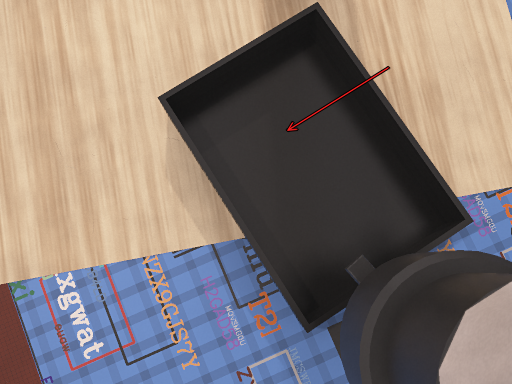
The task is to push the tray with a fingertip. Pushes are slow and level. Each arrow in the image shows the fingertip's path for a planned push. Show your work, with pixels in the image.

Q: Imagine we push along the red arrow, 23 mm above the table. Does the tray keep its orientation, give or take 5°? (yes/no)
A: Center of mass: [308, 166]
Path: [388, 67] to [288, 130]
Looking along the push, its line passes 28 mm right of the center of mass.
Pushing on the right turns it counterclockwise.
Answer: no
